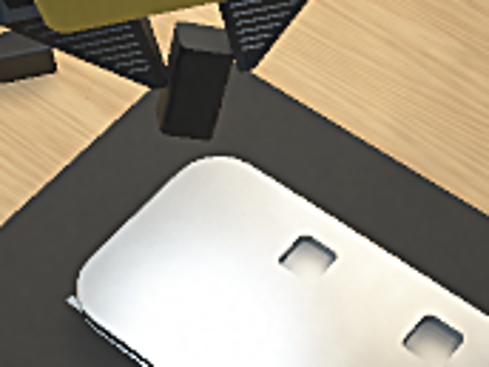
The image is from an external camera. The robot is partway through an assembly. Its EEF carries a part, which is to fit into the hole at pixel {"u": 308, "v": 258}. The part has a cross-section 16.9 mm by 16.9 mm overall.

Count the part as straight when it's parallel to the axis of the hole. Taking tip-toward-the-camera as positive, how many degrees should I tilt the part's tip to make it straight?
-20 degrees
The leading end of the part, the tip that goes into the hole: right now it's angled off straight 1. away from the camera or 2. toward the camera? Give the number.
2
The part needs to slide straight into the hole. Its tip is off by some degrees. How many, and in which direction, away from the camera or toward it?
20 degrees, toward the camera.
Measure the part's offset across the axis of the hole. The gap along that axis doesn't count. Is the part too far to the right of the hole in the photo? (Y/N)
N
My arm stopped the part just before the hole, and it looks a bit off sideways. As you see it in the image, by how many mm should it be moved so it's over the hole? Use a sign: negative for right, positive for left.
-39 mm
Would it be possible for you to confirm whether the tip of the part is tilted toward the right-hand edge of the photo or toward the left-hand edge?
It is tilted toward the left-hand edge.
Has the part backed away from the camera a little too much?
No
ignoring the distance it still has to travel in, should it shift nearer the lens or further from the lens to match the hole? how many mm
further from the lens, 6 mm
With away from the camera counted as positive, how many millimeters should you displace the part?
6 mm
